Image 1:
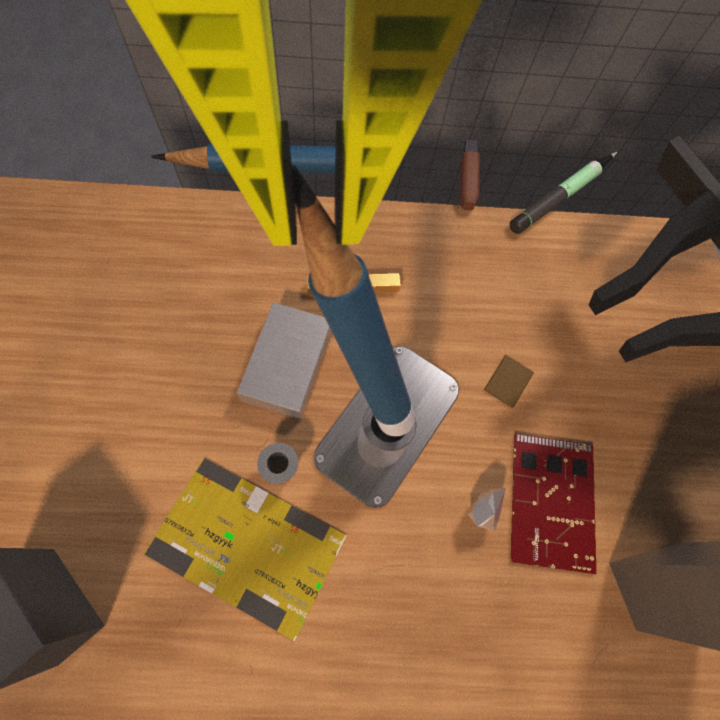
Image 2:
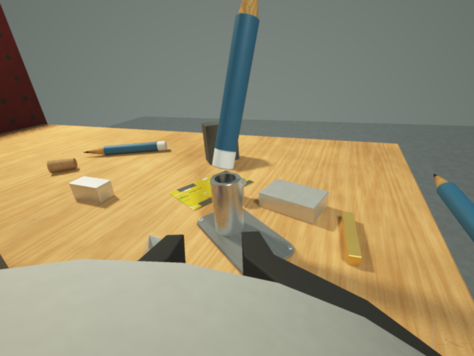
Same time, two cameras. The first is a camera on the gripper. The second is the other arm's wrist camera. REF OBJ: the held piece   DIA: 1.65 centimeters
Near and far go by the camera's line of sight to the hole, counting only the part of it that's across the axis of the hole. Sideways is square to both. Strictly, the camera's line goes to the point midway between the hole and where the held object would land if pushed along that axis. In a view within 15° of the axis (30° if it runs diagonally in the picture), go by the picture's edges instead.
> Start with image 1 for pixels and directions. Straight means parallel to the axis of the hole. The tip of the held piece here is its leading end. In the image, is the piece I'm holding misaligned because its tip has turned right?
Yes
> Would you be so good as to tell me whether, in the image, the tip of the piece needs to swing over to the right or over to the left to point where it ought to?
It needs to swing 18° over to the left.
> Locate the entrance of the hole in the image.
(389, 423)
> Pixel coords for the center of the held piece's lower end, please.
(396, 419)
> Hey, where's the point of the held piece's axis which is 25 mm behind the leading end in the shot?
(387, 395)
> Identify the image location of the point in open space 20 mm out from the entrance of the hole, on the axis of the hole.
(394, 412)
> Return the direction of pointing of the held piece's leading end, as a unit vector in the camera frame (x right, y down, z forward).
[0.22, 0.48, 0.85]
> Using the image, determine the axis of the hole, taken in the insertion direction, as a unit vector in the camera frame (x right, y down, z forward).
[-0.06, 0.35, 0.93]
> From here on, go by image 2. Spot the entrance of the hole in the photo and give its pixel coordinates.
(225, 178)
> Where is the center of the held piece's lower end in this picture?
(222, 167)
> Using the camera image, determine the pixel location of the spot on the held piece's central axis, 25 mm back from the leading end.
(228, 134)
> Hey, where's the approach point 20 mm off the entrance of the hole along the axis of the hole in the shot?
(223, 154)
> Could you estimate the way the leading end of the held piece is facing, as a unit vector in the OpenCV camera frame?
[-0.18, 0.96, 0.23]
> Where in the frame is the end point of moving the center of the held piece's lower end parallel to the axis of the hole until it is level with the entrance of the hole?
(223, 179)
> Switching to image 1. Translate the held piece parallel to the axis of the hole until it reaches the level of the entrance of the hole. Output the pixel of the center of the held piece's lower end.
(394, 424)
